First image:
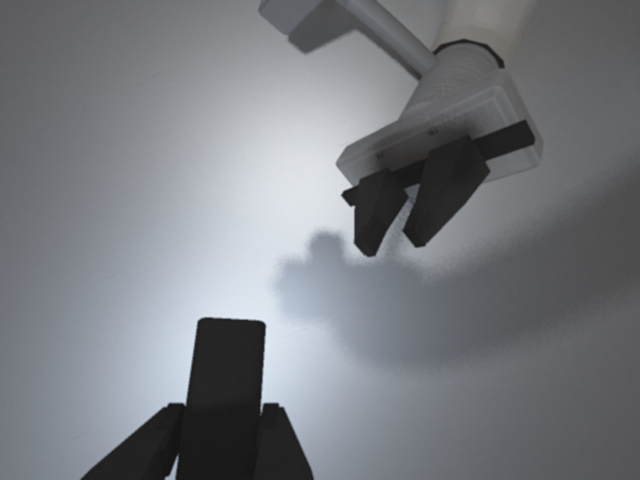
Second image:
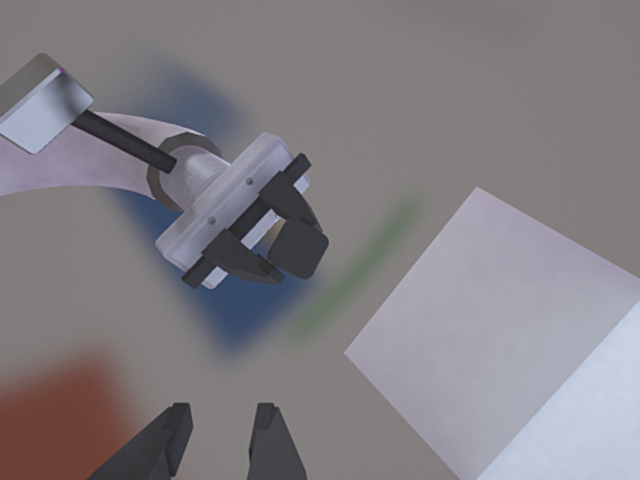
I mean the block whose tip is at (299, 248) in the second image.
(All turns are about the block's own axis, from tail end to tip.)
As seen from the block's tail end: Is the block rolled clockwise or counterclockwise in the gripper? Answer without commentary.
clockwise
